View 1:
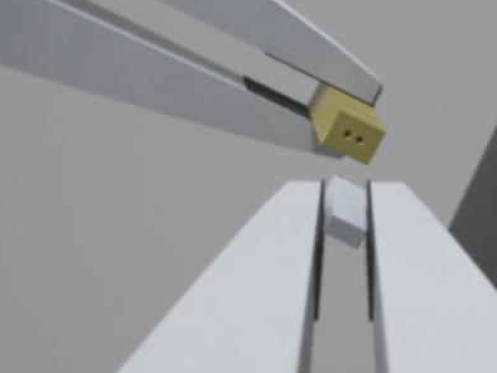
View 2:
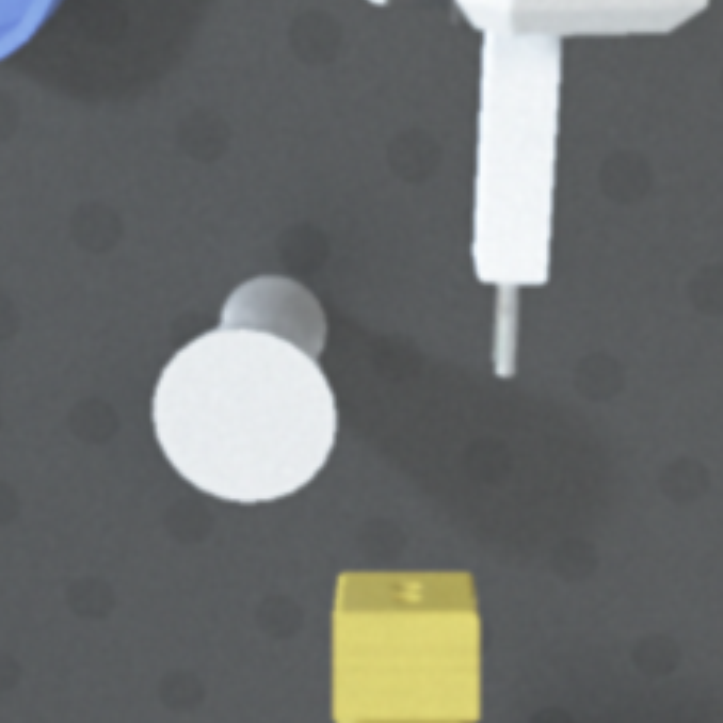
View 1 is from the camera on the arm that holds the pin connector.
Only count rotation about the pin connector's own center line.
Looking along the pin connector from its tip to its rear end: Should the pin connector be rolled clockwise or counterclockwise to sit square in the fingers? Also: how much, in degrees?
27 degrees clockwise

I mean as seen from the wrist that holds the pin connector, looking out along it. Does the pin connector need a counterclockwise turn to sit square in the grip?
yes

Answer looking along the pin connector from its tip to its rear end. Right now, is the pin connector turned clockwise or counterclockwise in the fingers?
counterclockwise
